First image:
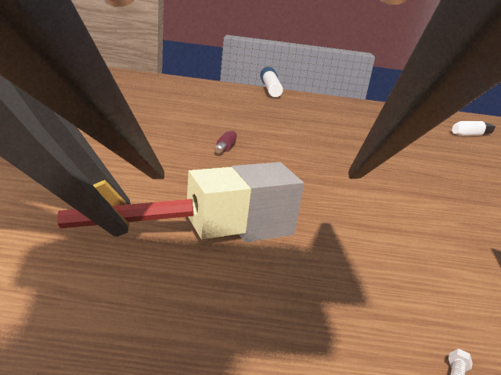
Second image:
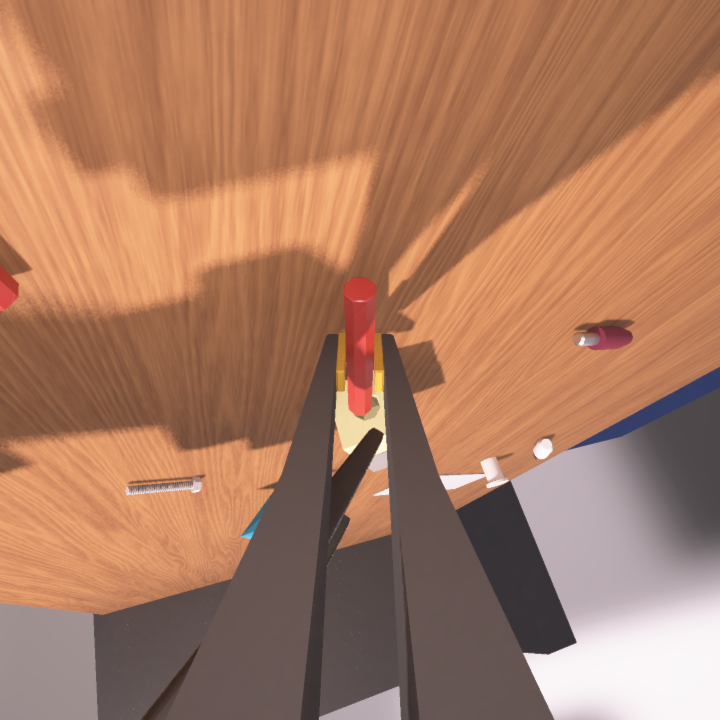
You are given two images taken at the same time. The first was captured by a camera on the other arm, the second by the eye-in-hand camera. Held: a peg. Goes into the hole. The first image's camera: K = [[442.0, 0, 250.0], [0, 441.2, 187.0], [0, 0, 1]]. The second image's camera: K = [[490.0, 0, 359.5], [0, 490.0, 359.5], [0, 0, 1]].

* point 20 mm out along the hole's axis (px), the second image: [349, 387]
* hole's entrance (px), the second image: [365, 406]
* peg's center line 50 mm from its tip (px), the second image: [360, 304]

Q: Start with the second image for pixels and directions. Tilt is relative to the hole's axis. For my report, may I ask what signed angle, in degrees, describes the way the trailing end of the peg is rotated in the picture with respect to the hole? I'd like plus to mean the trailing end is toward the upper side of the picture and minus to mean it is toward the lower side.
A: +13°

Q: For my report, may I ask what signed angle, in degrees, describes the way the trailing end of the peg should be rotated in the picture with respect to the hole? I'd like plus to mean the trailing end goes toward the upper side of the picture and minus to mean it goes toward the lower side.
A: -13°
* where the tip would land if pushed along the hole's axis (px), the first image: [195, 207]
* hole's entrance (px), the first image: [194, 204]
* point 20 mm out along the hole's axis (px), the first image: [148, 209]
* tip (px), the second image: [360, 405]
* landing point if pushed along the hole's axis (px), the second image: [360, 406]
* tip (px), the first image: [192, 207]
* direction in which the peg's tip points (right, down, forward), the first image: [0.99, -0.09, 0.09]

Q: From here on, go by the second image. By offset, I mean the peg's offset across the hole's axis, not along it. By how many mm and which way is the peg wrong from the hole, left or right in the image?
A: 1.7 mm left

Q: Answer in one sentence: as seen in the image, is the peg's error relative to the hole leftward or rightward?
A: Its error is leftward.

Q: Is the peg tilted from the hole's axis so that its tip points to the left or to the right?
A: left

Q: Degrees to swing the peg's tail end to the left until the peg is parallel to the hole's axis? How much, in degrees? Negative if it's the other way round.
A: 14
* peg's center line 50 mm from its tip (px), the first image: [73, 218]

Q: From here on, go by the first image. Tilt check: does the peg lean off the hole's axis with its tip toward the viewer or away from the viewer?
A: toward

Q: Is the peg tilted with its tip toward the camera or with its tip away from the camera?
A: It's tilted 19° with its tip toward the camera.
